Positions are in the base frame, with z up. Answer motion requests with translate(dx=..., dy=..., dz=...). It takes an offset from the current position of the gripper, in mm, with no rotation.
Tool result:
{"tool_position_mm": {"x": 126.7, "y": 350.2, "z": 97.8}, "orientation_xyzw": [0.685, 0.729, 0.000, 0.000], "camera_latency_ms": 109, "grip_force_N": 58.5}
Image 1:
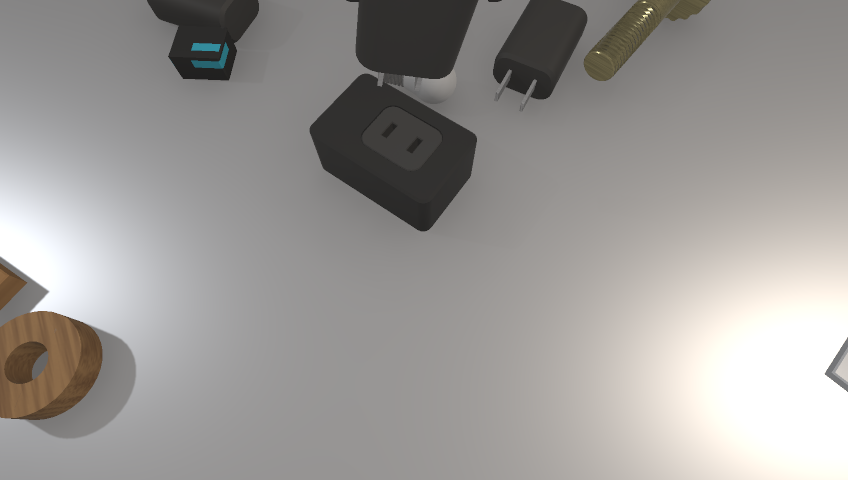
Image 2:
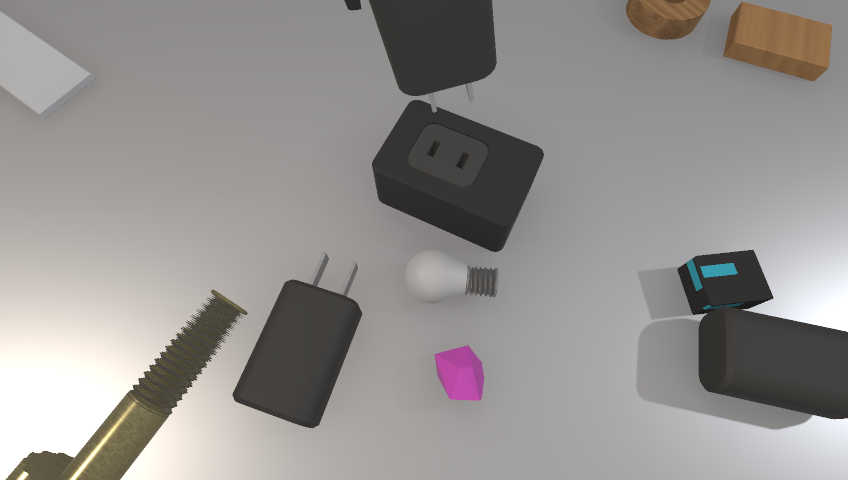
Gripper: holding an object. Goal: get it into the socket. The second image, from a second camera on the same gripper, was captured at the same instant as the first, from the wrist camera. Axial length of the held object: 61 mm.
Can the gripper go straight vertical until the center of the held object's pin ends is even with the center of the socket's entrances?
translate(dx=0.0, dy=0.0, dz=-32.1)
